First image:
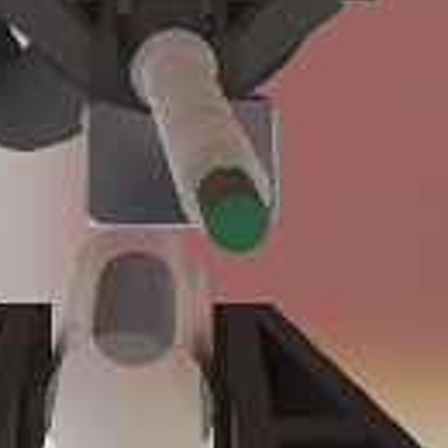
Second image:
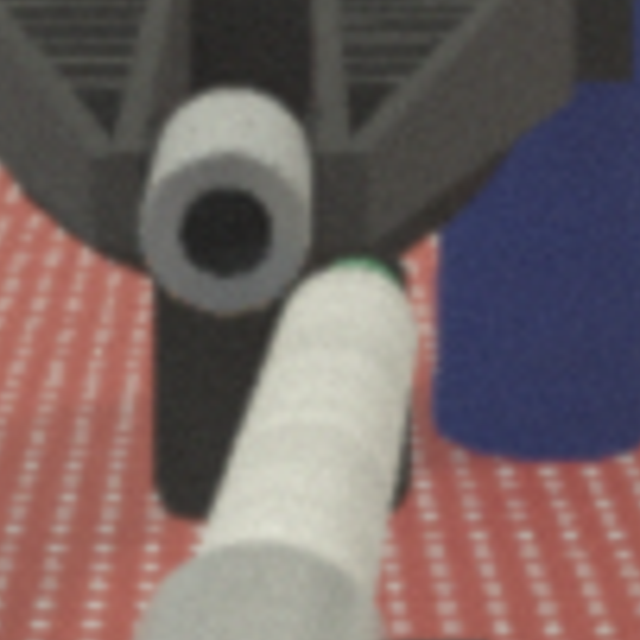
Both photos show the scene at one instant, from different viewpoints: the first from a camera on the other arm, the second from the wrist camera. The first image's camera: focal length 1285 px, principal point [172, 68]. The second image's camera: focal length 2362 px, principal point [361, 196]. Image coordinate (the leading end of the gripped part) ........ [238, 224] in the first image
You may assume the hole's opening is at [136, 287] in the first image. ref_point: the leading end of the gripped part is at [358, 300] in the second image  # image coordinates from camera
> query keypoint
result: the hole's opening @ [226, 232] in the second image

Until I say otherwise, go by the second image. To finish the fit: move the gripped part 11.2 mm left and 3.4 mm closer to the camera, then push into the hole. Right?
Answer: Not yet. Tilt the gripped part's back end 6° right, pivoting on its tip. Then make that move, and guide it straight in.
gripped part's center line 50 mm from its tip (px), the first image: [188, 105]
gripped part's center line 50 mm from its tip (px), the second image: [300, 522]
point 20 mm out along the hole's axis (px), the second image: [219, 297]
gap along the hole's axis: 9.4 mm
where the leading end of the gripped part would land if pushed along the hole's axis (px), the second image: [355, 270]
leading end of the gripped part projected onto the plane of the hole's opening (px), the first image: [243, 256]
